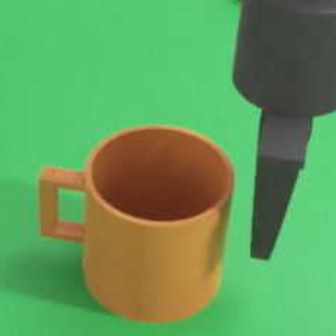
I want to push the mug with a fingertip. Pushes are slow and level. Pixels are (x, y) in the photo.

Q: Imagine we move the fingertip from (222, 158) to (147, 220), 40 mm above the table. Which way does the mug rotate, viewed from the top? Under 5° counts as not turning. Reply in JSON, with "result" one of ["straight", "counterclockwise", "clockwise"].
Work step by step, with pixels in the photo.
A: In the photo, it goes mostly left.
The center of mass is at (145, 230). Projected to the push's height, it's at (145, 224).
The push's line passes through the center of mass.
Pushing left, through the center of mass, slides it with almost no turn.
Answer: {"result": "straight"}
